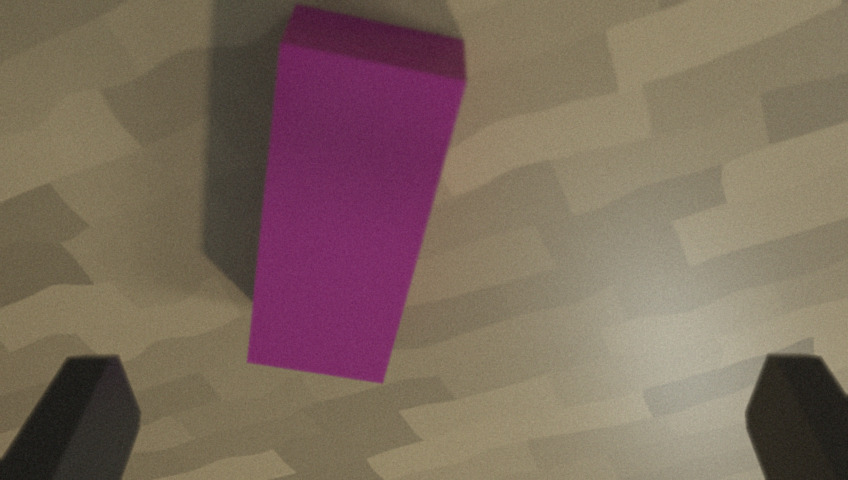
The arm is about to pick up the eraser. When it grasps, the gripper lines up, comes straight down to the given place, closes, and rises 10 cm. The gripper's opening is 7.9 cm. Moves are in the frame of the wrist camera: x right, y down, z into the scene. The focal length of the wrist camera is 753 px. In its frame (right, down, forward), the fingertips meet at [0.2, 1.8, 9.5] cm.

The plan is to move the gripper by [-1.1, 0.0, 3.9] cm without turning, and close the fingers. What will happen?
It's held firmly, and lifts cleanly.
